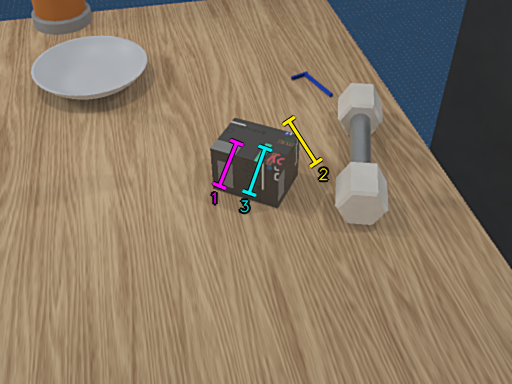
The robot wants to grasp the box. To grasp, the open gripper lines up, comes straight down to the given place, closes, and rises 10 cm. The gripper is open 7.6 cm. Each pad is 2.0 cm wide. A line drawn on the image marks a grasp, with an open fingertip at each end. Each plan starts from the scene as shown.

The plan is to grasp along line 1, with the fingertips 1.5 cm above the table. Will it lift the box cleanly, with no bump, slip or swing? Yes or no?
Yes

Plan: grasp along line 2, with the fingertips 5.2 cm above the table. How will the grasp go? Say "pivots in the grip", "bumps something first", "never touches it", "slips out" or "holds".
slips out
